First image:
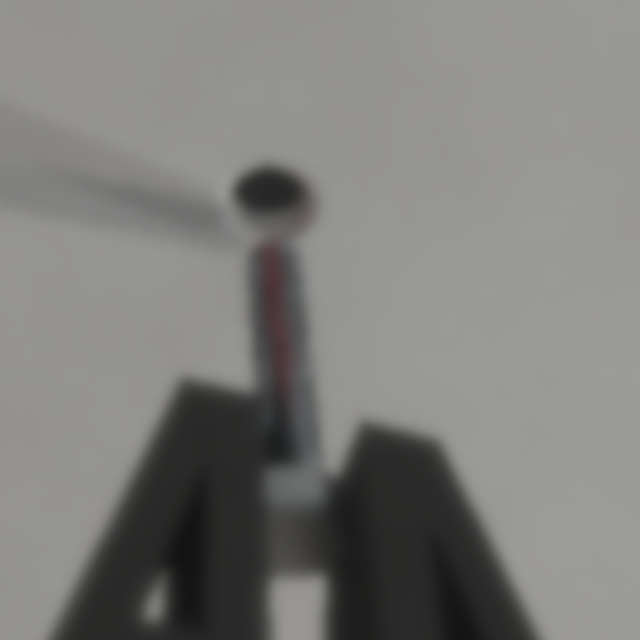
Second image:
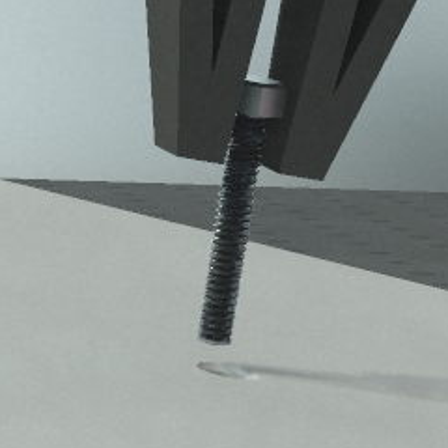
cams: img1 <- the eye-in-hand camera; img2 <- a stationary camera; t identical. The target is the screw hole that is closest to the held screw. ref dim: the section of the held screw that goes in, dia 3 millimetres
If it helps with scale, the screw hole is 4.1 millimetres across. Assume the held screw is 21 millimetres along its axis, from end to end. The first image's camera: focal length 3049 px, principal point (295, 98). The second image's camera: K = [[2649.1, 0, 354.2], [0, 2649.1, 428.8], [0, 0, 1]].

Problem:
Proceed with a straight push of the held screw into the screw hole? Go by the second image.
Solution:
Not yet. Swing the held screw's back end 2 degrees to the right, pivoting on its leading end. Shift the held screw 2 mm to the right and 1 mm nearer to the camera. Then push it straight in.
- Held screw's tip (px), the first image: (274, 260)
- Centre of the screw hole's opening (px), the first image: (267, 205)
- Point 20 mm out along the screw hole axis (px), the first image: (270, 459)
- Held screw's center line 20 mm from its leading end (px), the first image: (295, 525)
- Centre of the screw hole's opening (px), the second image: (228, 371)
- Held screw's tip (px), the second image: (213, 341)
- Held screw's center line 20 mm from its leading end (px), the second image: (253, 94)
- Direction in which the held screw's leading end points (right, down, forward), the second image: [-0.17, 0.96, 0.23]
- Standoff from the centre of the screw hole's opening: 2 mm
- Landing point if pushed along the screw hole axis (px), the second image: (209, 363)
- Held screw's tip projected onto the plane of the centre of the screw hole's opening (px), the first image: (273, 239)
